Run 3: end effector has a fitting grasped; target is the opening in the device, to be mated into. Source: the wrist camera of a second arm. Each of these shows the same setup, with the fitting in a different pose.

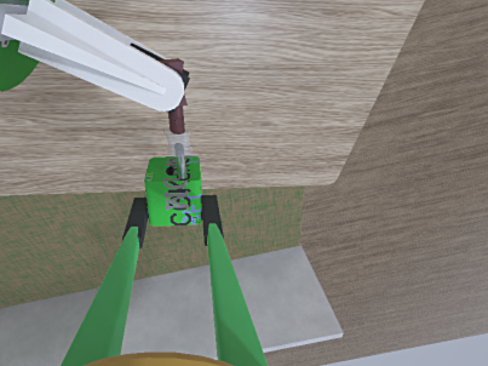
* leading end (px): (181, 174)
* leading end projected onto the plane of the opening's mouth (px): (181, 176)
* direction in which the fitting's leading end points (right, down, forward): [0.08, 0.89, 0.44]

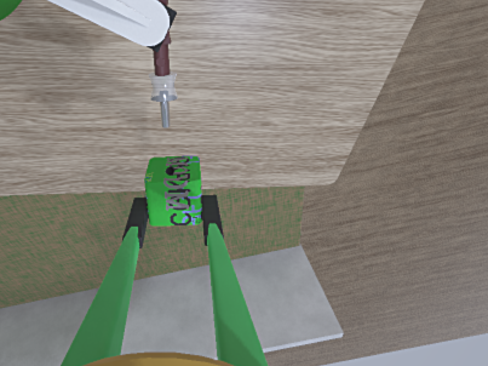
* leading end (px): (166, 125)
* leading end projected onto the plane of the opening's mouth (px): (169, 173)
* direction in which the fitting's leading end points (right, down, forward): [0.03, 0.90, 0.44]

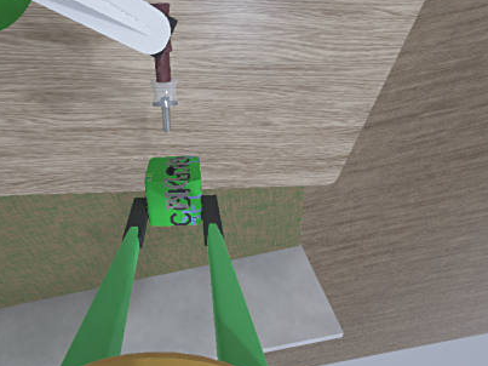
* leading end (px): (167, 129)
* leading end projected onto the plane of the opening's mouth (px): (170, 170)
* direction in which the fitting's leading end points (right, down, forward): [0.04, 0.90, 0.44]

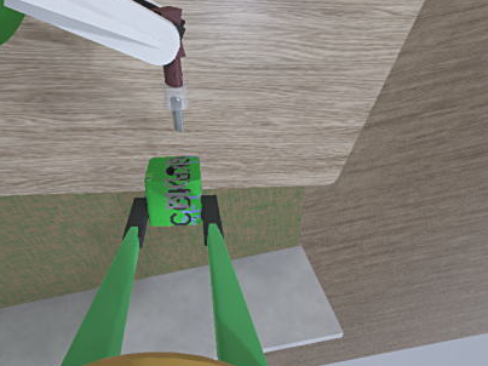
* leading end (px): (178, 128)
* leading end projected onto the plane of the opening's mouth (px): (180, 166)
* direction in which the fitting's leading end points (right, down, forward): [0.08, 0.80, 0.60]

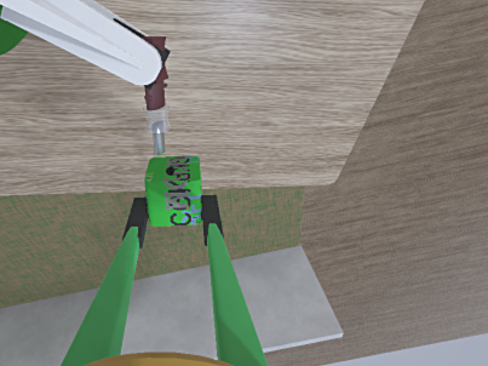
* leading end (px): (160, 152)
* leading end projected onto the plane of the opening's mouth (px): (161, 170)
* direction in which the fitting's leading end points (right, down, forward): [0.03, 0.89, 0.45]

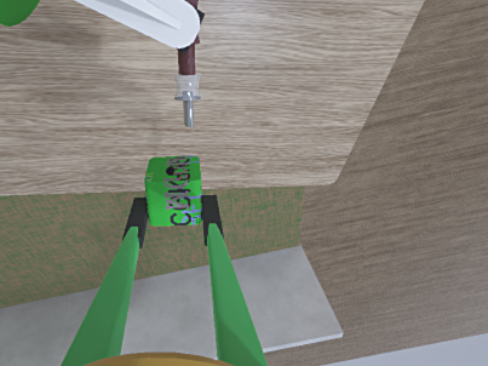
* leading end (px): (188, 124)
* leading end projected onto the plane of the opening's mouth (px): (190, 170)
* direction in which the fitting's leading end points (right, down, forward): [0.03, 0.92, 0.39]

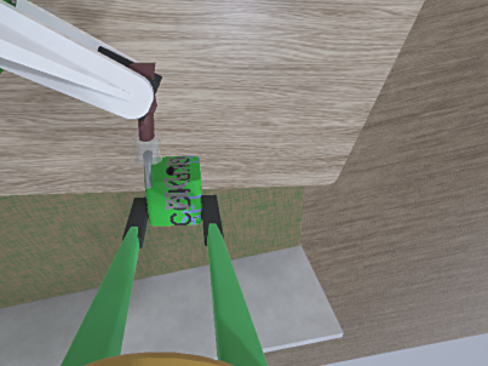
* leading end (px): (149, 184)
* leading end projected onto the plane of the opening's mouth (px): (149, 186)
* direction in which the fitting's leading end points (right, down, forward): [-0.01, 0.91, 0.42]
